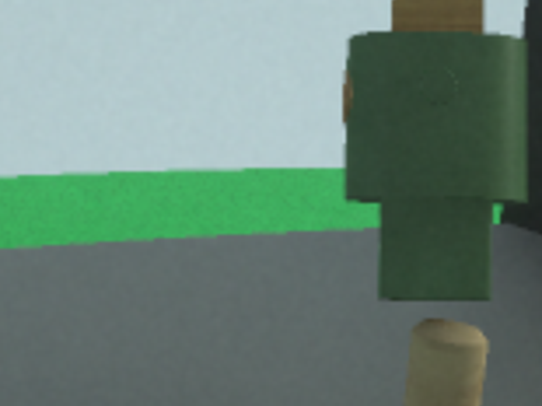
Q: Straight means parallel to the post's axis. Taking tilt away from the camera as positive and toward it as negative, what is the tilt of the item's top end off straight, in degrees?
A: +13°

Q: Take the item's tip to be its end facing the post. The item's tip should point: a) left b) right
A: a

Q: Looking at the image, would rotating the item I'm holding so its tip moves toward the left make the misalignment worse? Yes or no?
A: No

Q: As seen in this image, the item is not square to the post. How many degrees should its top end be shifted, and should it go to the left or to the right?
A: 6 degrees, to the right

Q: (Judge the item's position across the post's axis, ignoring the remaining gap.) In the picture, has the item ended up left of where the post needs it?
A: Yes
